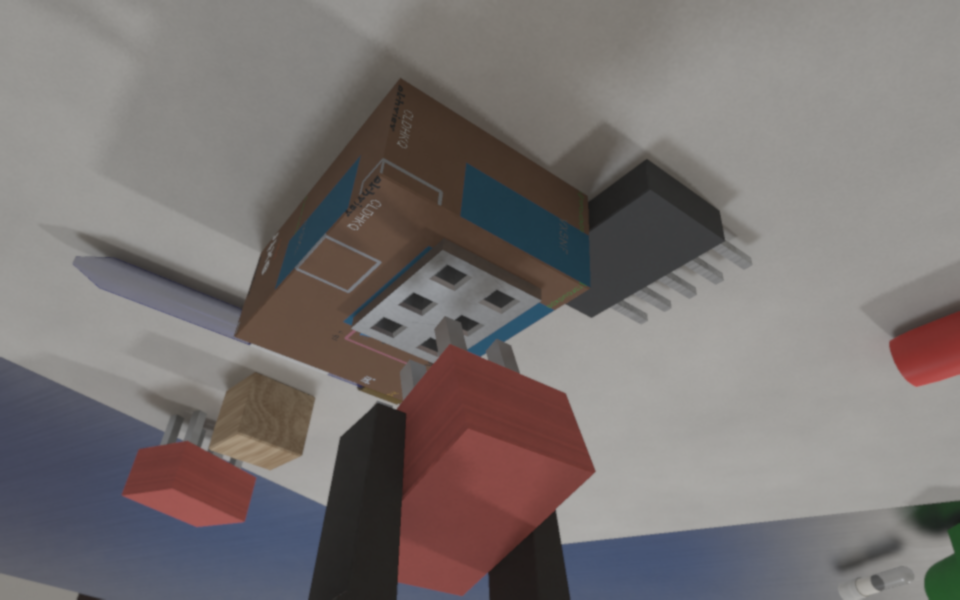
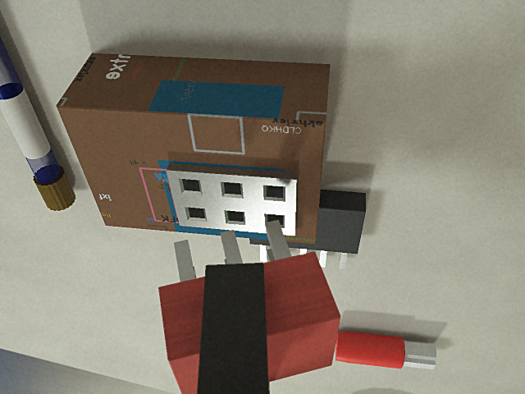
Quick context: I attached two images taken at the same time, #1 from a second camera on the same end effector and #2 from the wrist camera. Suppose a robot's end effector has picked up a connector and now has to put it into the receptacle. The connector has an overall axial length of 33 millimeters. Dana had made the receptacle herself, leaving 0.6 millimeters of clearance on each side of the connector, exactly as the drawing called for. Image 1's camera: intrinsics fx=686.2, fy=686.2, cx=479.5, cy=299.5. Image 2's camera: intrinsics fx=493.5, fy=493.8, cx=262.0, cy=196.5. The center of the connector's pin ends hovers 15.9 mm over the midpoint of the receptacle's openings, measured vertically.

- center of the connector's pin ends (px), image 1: (438, 379)
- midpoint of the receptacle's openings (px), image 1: (441, 315)
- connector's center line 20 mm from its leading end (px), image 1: (453, 458)
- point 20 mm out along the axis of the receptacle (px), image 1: (431, 400)
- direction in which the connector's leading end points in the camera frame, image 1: [-0.17, -0.60, 0.78]
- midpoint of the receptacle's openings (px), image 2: (233, 204)
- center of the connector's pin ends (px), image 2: (229, 248)
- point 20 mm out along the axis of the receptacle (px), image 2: (220, 260)
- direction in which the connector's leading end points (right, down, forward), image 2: [-0.25, -0.72, 0.65]
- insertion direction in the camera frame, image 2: [0.13, -0.73, 0.67]
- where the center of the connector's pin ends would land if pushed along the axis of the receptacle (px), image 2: (239, 205)
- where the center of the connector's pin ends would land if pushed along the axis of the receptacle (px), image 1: (446, 312)

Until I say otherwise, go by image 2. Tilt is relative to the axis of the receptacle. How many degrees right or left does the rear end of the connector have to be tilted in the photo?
22° left.

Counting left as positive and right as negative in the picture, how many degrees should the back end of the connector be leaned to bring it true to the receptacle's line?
22°

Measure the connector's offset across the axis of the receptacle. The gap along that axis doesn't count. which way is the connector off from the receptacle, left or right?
right

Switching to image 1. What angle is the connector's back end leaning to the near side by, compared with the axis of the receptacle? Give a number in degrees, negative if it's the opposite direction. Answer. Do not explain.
19
